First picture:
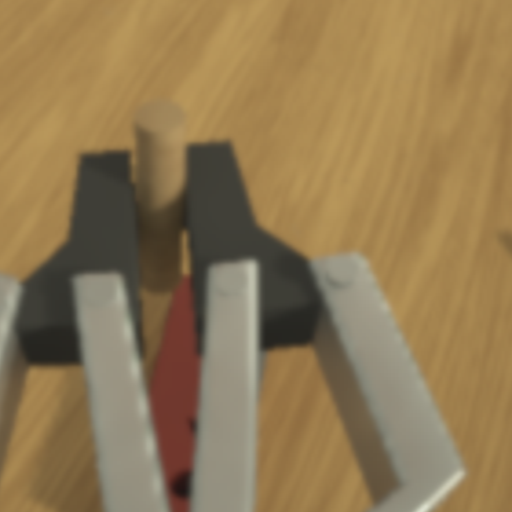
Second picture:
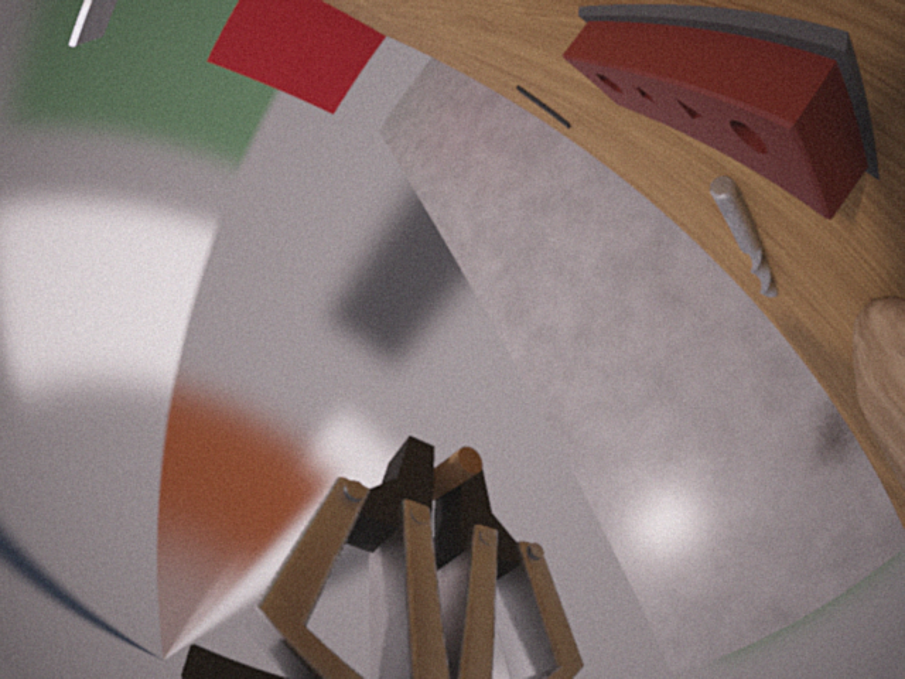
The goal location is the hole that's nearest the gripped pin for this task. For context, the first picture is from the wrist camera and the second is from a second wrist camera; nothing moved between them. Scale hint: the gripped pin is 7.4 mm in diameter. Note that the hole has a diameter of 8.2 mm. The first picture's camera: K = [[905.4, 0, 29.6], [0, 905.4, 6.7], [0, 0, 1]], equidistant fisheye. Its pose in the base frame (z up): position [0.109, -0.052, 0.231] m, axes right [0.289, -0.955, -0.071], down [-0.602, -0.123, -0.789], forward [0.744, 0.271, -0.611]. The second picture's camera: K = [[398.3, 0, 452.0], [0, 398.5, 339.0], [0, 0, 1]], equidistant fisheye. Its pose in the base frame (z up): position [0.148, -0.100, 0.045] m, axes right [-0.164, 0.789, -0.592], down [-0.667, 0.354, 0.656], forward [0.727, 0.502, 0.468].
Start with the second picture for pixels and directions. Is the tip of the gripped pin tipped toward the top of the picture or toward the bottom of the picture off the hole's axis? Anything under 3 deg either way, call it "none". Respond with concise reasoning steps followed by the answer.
Tip at [470, 459]
10 mm back along its center line: [447, 475]
If it were straight, that would be at [449, 478]
The difference has a component of 3.4 px toward the top of the picture
At about 3.83 px/mm, that's 3.4 / 3.83 = 0.9 mm
Its back end leans asin(0.9 / 10) = 5° that way, so its tip points toward the bottom of the picture
Answer: down
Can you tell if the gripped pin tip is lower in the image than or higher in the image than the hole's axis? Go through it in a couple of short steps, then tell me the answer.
Tip at [470, 459], hole at [748, 137]
Gap along the axis ≈ 89.8 mm
Pushed straight in, it lands at [758, 149]
Its miss has a component of 15.0 px toward the bottom of the picture
Scale that way ≈ 5.9 px/mm
Offset = 15.0 / 5.9 = 2.5 mm
Answer: lower
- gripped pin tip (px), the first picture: [160, 277]
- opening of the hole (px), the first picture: [185, 484]
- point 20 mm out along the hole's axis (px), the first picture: [184, 451]
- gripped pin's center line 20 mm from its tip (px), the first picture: [160, 192]
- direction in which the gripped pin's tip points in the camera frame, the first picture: [0.09, 0.85, 0.52]
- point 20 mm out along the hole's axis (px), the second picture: [682, 220]
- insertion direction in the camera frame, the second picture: [0.53, -0.68, -0.51]
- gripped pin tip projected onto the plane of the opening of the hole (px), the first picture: [173, 485]
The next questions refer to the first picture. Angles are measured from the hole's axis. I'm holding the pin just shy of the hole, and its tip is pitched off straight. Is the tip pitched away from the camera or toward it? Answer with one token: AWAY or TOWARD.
TOWARD
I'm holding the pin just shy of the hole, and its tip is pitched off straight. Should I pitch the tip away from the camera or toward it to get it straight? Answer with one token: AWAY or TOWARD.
AWAY
